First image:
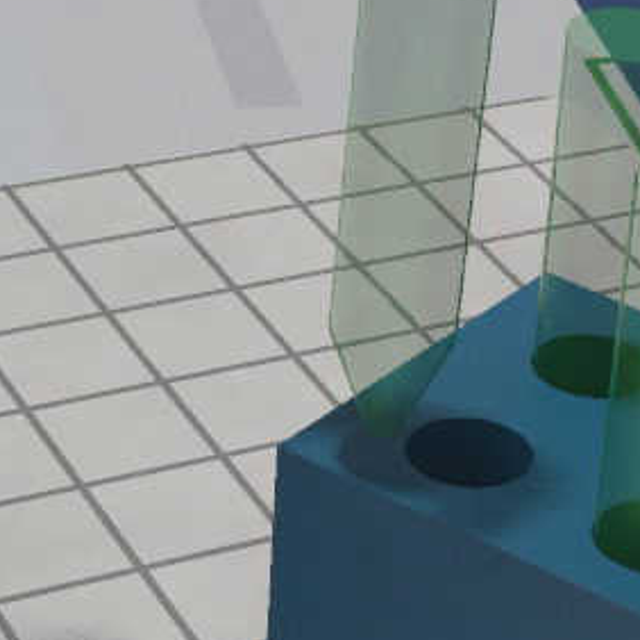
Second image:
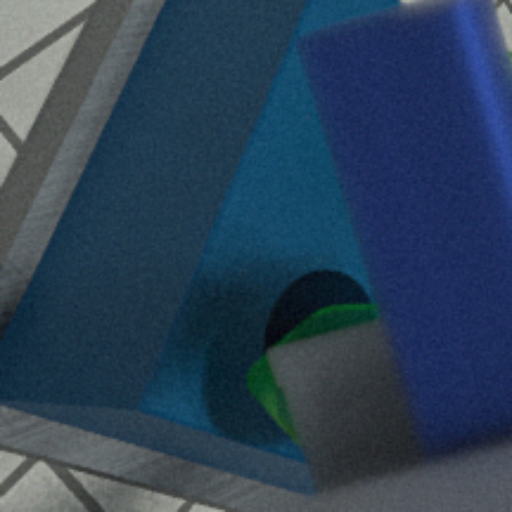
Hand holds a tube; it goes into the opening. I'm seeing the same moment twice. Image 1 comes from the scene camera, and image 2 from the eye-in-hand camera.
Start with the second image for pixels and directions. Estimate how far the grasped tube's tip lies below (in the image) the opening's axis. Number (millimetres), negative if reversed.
6.7
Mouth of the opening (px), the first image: (469, 452)
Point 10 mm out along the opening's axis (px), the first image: (473, 401)
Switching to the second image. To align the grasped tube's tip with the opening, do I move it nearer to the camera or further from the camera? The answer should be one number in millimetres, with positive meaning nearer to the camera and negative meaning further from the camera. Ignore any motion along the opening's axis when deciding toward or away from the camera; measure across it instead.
-13.2
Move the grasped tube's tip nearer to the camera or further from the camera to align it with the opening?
Further
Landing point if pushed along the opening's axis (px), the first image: (380, 452)
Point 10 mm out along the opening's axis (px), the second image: (359, 336)
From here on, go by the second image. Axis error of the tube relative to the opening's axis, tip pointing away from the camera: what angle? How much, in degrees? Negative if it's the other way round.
-1
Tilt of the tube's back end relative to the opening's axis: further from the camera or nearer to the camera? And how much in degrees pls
Further, 1 deg
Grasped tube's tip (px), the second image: (261, 378)
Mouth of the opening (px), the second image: (322, 336)
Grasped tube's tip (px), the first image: (382, 429)
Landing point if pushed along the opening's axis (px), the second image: (244, 377)
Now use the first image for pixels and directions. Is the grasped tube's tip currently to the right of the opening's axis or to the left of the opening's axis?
Left
